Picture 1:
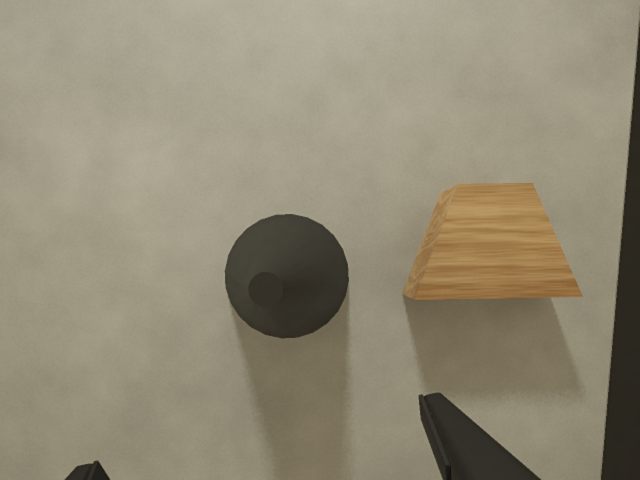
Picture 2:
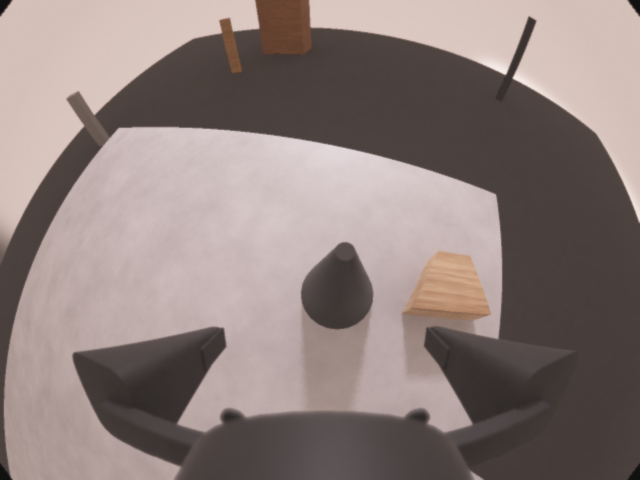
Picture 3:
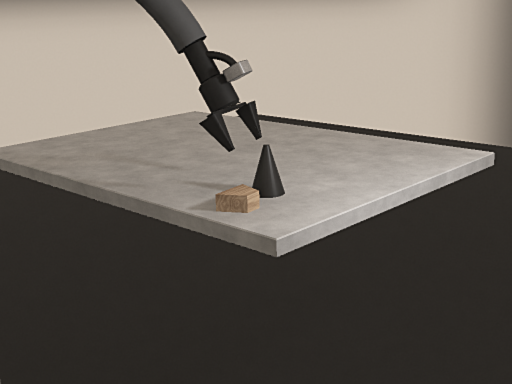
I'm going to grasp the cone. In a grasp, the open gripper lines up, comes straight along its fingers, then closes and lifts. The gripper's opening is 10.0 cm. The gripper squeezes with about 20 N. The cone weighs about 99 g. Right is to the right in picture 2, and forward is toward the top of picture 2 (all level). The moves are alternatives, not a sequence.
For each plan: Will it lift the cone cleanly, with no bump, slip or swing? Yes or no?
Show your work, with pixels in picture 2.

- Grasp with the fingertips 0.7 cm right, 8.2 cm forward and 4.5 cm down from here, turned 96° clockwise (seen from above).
Open fingertips: (327, 298) and (337, 183)
Their height above the table: 3.9 cm
Way in: a finger hits the cone at (327, 295).
Answer: No

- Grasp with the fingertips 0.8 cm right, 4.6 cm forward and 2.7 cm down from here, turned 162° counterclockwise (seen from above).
Open fingertips: (266, 249) and (412, 292)
Their height above the table: 5.8 cm
Way in: clear.
The fingers overlap it by 2.5 cm from their tips.
Width at the pads: 2.8 cm
Once gripped, the pads press on it about 20° from head-on.
Weight: about 99 g
Center of mass: (339, 284)
The pads can hold that.
Answer: Yes

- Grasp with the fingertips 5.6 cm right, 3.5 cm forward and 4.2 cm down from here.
Open fingertips: (333, 292) and (464, 286)
Their height above the table: 4.2 cm
Way in: a finger hits the cone at (334, 291).
Answer: No

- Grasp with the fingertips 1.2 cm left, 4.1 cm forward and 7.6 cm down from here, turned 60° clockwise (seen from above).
Open fingertips: (283, 248) and (342, 348)
Their height above the table: 0.9 cm
Way in: clear.
The fingers overlap it by 1.5 cm from their tips.
They meet a corner or a slope.
That's too steep for friction to hold.
Answer: No

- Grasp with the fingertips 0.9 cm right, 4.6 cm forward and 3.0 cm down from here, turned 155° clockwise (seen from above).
Open fingertips: (266, 302) and (402, 242)
Their height above the table: 5.5 cm
Way in: clear.
The fingers overlap it by 2.4 cm from their tips.
Width at the pads: 3.0 cm
Once gripped, the pads press on it about 20° from head-on.
Weight: about 99 g
Center of mass: (339, 284)
The pads can hold that.
Answer: Yes

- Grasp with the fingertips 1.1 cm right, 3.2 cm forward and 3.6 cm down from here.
Open fingertips: (265, 294) and (414, 292)
Their height above the table: 4.9 cm
Way in: clear.
The fingers overlap it by 0.9 cm from their tips.
They meet a corner or a slope.
That's too steep for friction to hold.
Answer: No

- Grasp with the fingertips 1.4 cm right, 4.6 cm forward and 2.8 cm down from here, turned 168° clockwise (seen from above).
Open fingertips: (269, 285) and (416, 255)
Their height above the table: 5.7 cm
Way in: clear.
The fingers overlap it by 2.5 cm from their tips.
Width at the pads: 2.9 cm
Once gripped, the pads press on it about 20° from head-on.
Weight: about 99 g
Center of mass: (339, 284)
The pads can hold that.
Answer: Yes

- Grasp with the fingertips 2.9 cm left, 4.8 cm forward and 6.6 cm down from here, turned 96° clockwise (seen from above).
Open fingertips: (279, 347) and (297, 229)
Their height above the table: 1.9 cm
Way in: clear.
Between the pads: nothing. They close 1.3 cm short of it.
Answer: No
